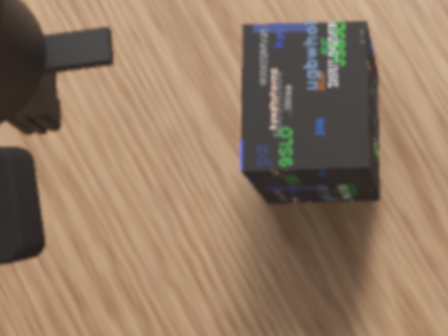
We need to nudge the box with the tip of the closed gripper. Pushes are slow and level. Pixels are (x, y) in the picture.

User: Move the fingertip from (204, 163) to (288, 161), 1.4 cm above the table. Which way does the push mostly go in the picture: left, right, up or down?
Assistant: right

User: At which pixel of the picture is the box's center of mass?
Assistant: (314, 116)

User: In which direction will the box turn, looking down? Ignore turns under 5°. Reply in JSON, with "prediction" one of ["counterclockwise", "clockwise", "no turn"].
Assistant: {"prediction": "counterclockwise"}
